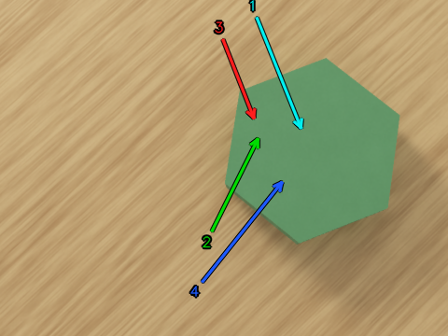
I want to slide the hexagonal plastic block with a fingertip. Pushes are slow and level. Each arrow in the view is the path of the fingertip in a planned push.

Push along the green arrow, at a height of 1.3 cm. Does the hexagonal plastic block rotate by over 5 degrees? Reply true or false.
true
